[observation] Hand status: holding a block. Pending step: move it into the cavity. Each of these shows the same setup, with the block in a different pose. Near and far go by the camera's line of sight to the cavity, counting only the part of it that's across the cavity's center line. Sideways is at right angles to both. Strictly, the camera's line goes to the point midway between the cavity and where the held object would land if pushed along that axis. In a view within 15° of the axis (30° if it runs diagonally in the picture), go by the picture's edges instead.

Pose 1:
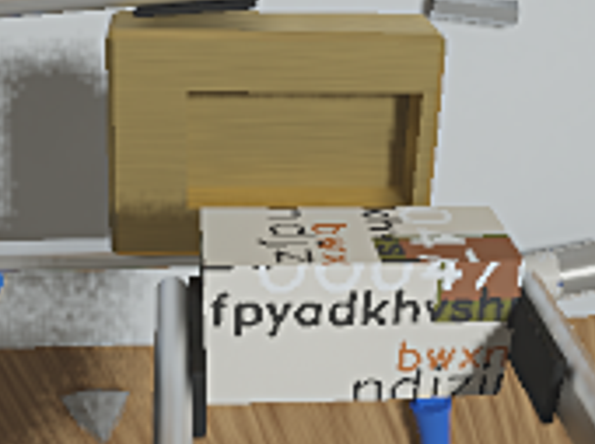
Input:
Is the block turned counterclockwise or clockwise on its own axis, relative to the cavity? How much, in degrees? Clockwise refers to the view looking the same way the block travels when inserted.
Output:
0°
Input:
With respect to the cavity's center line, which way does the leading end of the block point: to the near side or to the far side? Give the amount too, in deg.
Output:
0°
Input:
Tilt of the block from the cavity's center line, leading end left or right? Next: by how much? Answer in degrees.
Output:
0°
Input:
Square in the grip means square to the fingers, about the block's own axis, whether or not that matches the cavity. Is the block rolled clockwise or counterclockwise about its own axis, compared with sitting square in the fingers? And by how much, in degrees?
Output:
0°
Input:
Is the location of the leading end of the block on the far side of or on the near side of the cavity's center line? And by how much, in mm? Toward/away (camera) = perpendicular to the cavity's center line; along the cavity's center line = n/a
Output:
0.0 mm
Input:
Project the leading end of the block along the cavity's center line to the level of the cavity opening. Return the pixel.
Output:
(304, 151)

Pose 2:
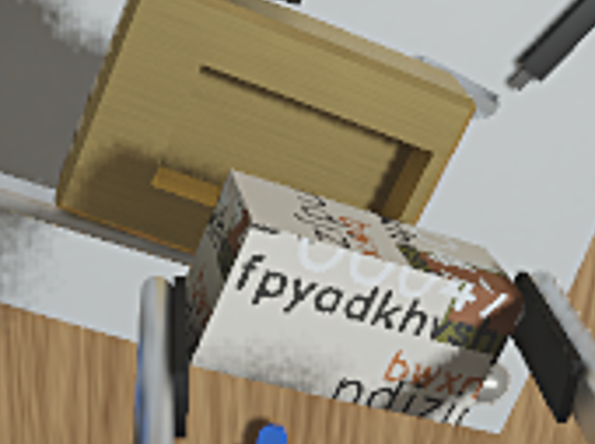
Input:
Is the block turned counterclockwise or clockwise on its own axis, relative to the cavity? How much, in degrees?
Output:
Counterclockwise, 1°
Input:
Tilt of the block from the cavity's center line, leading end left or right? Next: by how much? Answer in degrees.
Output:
Left, 6°
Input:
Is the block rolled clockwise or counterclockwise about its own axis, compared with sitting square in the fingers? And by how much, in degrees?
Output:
Clockwise, 20°
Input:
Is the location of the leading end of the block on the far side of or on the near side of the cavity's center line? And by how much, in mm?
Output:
Far side, 3.8 mm
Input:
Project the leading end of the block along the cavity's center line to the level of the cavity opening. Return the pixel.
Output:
(307, 181)

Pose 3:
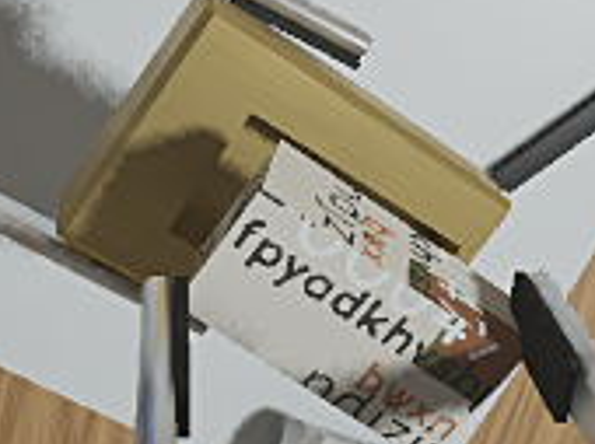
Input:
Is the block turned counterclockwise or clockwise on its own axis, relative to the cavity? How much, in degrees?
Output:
Counterclockwise, 2°
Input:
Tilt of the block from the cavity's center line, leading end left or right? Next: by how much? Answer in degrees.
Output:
Right, 16°
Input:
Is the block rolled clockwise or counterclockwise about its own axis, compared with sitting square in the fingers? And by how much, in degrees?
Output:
Clockwise, 31°
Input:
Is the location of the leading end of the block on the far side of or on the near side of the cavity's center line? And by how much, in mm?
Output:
Near side, 2.4 mm
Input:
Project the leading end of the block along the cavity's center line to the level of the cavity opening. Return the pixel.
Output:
(332, 222)

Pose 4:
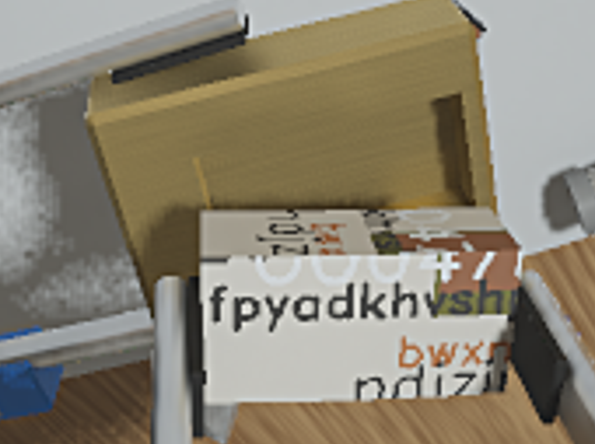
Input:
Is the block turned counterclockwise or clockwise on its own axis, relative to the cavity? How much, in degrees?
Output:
Clockwise, 14°
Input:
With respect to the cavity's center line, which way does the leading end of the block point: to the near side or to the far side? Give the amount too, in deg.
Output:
Far side, 11°
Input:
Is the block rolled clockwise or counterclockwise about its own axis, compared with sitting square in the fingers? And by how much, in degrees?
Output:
Counterclockwise, 1°
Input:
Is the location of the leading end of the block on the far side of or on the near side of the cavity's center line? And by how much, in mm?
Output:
Far side, 2.0 mm
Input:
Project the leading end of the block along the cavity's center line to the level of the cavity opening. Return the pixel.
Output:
(322, 203)

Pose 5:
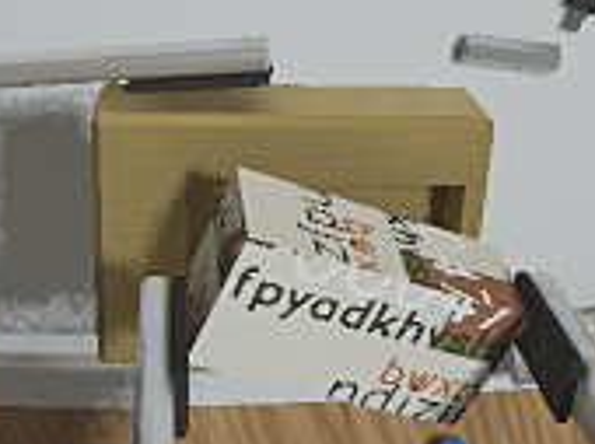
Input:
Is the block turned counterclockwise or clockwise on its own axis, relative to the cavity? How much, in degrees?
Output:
Clockwise, 20°
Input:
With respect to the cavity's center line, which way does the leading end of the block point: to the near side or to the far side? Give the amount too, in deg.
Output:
Near side, 8°
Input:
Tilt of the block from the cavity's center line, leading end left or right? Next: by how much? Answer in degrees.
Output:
0°
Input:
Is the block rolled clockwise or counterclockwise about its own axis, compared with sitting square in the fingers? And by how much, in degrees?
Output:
Clockwise, 20°
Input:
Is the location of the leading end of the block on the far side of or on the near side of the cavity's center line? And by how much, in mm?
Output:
Near side, 6.5 mm
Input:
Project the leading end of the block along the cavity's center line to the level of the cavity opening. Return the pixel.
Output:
(328, 222)

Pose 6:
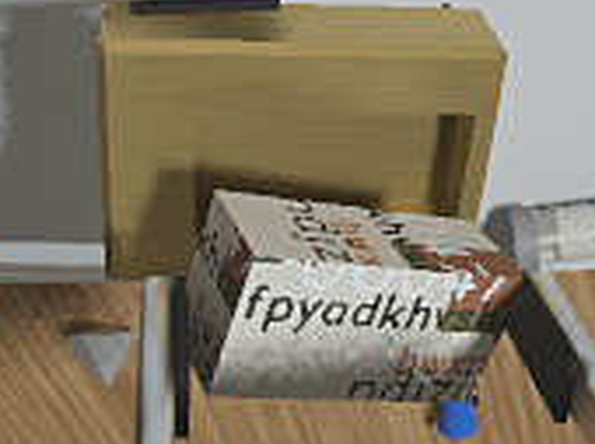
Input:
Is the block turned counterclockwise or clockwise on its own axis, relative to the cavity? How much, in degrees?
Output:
Clockwise, 16°
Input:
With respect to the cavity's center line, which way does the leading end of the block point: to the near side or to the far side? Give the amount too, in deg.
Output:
Far side, 1°
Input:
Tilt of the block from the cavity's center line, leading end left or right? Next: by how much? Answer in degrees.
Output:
Left, 16°
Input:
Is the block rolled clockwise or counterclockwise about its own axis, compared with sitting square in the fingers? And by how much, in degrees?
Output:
Clockwise, 15°
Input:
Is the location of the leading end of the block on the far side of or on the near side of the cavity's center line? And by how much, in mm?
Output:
Far side, 3.0 mm
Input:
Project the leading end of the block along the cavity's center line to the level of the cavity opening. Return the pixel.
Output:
(314, 193)
